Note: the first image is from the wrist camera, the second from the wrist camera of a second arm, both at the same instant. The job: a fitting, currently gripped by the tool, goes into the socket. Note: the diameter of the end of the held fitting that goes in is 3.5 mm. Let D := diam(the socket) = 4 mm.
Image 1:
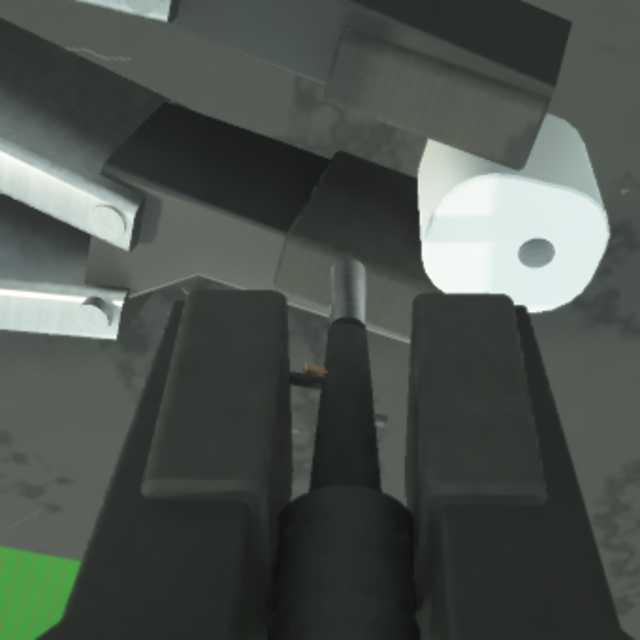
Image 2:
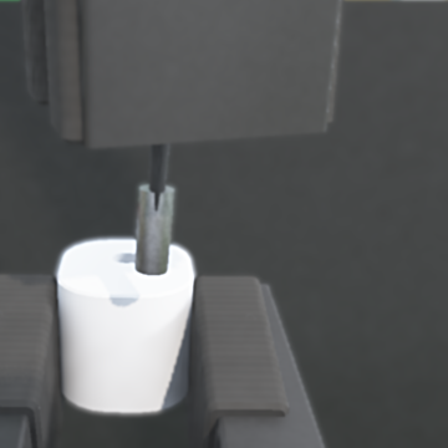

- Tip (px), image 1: [348, 271]
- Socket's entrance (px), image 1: [536, 253]
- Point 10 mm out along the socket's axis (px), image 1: [548, 312]
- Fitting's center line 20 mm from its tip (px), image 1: [346, 419]
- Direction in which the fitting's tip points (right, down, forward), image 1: [0.00, -0.62, 0.79]
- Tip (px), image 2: [151, 270]
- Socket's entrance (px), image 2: [126, 257]
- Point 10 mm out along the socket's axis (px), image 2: [126, 185]
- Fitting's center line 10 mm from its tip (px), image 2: [157, 176]
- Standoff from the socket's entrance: 6.5 mm
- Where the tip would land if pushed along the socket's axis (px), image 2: [150, 327]
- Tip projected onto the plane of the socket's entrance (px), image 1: [349, 234]
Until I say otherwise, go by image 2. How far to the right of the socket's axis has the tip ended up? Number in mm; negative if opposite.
2.9
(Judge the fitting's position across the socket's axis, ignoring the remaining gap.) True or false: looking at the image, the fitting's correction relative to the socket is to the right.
False
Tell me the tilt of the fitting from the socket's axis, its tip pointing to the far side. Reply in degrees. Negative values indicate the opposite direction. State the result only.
-1
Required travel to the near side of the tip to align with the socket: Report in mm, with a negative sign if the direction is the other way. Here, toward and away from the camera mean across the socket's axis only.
-20.1
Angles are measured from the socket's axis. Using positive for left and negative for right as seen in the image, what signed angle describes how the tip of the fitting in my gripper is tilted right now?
3°
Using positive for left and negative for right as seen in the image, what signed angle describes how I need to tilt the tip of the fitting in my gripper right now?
-3°
